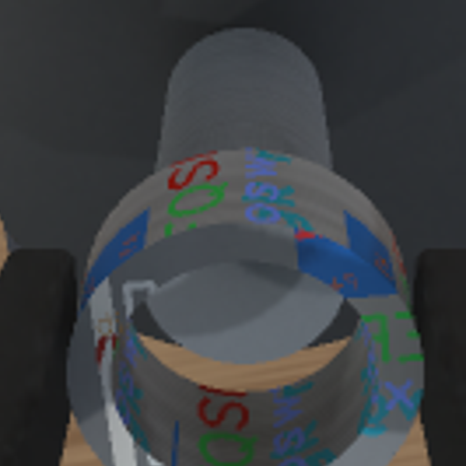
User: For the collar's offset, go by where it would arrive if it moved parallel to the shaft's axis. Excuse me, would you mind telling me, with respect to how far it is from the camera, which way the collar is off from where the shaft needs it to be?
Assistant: Too near the camera
